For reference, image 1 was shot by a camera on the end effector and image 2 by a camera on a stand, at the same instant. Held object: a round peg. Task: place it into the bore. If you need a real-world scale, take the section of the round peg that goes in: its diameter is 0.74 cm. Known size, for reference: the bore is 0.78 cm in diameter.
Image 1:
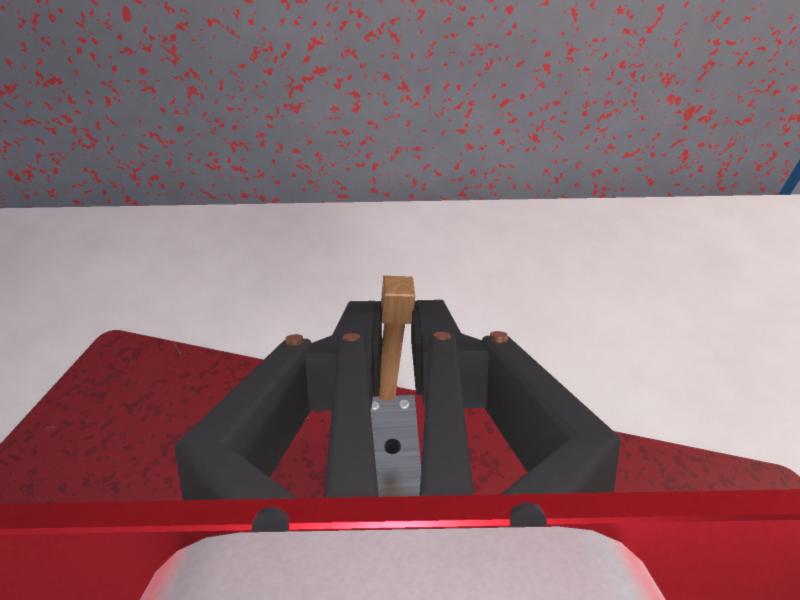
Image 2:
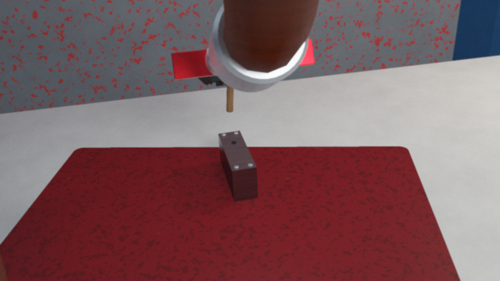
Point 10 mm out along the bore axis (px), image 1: (392, 434)
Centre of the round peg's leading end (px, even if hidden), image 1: (386, 394)

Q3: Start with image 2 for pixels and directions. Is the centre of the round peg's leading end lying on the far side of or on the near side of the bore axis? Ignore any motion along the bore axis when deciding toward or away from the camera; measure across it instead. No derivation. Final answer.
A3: Far side

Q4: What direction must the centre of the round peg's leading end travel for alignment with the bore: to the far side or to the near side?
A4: Near side
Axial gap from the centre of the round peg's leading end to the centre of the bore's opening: 37 mm
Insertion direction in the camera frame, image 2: [0.05, 0.88, 0.47]

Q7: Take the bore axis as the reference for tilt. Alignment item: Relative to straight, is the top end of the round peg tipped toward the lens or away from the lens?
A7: The top end is tipped 3° away from the lens.

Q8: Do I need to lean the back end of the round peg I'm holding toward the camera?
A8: Yes.

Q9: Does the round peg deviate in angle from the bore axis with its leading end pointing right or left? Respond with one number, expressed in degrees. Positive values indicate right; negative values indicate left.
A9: -5
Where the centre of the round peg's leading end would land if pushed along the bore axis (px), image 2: (232, 142)
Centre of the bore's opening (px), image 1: (392, 446)
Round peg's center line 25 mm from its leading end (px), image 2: (230, 89)
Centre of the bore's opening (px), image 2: (234, 142)
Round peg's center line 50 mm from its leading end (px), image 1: (397, 302)
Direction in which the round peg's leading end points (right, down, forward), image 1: [-0.09, 0.74, 0.66]
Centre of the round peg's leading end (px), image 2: (229, 111)
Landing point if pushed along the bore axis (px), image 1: (388, 442)
